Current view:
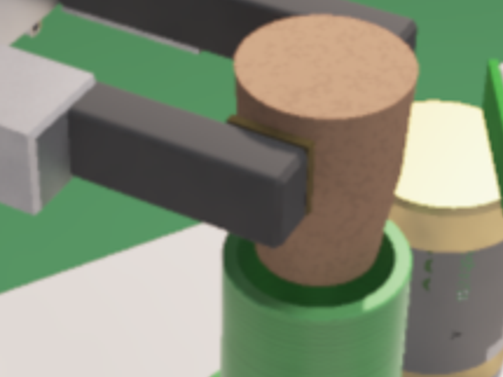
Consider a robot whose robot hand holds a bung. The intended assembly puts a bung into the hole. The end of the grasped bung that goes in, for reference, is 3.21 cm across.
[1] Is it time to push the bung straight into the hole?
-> Yes. It's lined up and straight, so guide it straight in.
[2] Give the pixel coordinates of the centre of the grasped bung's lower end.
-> x=316, y=244
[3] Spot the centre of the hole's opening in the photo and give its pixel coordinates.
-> x=316, y=253
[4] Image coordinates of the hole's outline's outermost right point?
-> x=396, y=257
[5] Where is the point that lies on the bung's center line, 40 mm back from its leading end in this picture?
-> x=325, y=81
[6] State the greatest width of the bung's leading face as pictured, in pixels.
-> 122 px
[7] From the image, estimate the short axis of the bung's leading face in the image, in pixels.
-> 79 px
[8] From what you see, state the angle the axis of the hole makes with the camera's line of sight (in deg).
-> 49°
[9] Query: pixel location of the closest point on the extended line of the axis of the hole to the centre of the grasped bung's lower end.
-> x=316, y=244
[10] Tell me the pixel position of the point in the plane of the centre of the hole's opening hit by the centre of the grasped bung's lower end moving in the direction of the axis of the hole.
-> x=316, y=252
